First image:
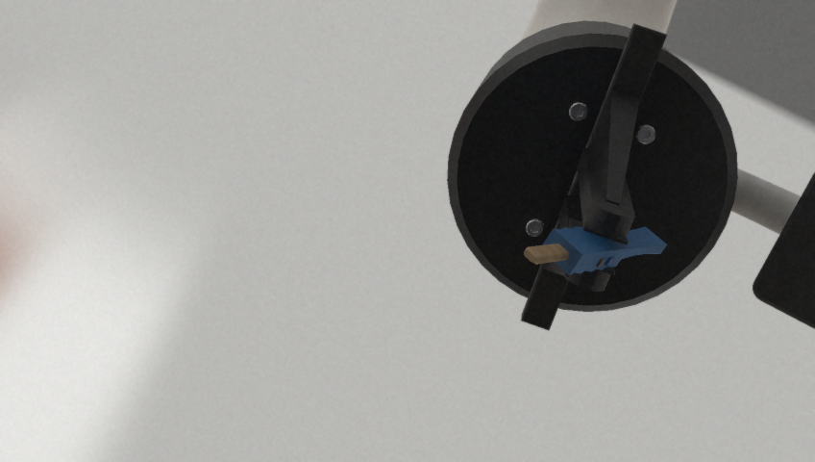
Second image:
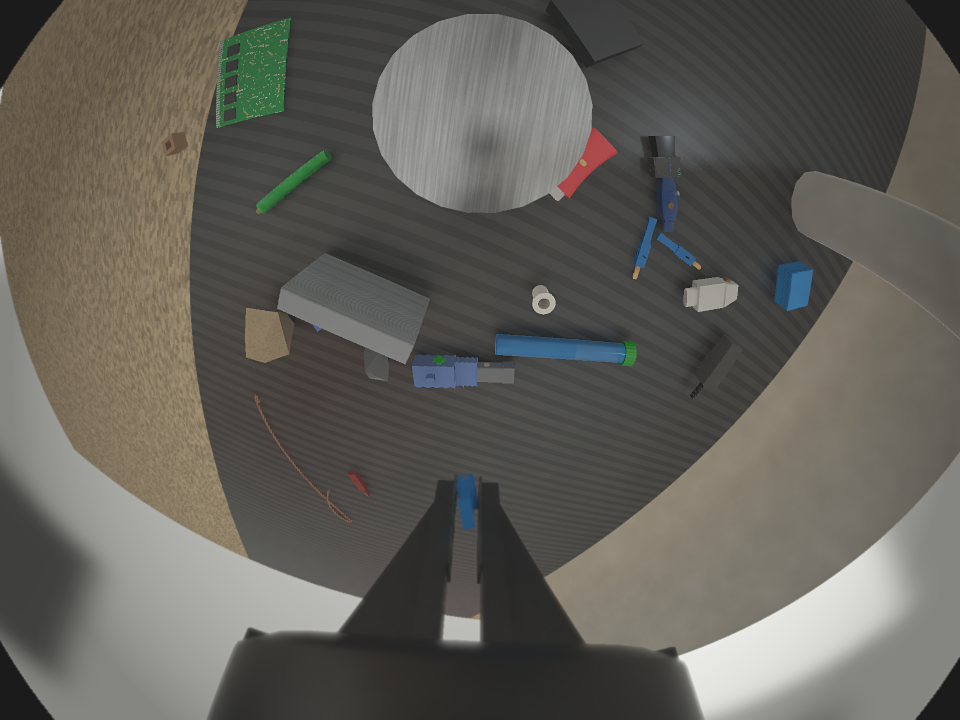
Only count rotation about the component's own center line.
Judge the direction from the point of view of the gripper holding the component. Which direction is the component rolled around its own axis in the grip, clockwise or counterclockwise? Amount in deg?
Counterclockwise, 13 deg
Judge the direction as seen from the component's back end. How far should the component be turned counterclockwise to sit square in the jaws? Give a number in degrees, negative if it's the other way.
-13
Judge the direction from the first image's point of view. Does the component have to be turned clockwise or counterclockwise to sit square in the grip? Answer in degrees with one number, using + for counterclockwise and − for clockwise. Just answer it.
13
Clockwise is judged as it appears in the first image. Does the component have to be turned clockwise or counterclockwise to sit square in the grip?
Counterclockwise
